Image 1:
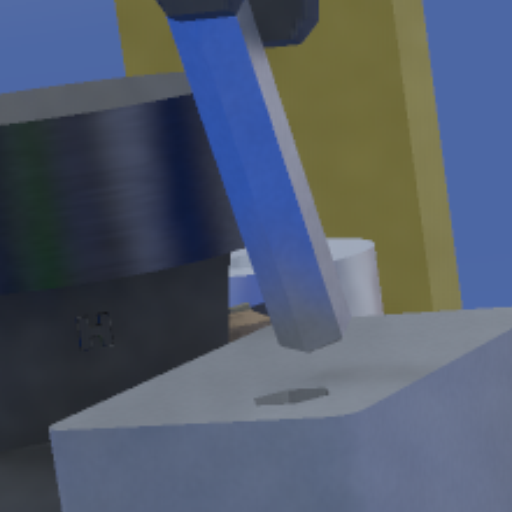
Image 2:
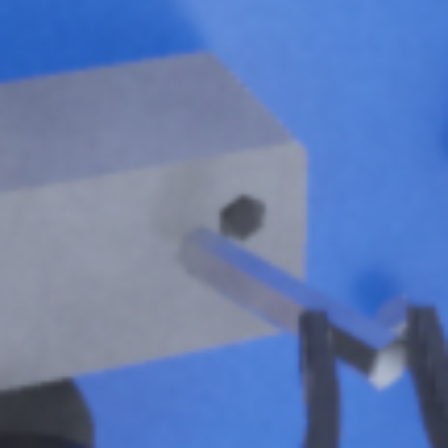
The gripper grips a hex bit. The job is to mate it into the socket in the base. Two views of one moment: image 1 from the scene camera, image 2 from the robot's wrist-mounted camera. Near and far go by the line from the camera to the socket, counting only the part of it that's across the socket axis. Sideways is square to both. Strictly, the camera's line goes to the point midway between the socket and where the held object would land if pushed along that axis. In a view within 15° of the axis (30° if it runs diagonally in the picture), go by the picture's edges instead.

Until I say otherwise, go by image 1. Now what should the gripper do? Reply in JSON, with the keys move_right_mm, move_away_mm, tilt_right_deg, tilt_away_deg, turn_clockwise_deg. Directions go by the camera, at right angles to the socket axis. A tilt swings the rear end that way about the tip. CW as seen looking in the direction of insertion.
{"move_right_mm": -3.0, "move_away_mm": -8.1, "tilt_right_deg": 9, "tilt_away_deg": 19, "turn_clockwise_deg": -23}
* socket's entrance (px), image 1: (291,396)
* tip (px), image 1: (316,335)
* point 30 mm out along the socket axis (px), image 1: (242,57)
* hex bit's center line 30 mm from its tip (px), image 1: (218,41)
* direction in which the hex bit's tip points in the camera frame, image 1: [0.26, 0.81, 0.53]
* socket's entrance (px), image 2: (242,218)
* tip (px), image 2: (192,248)
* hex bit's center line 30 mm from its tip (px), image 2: (353,341)
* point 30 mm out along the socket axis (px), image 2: (330,331)
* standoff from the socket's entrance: 4 mm
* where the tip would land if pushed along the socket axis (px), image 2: (183,235)
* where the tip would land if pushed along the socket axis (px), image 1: (322,376)
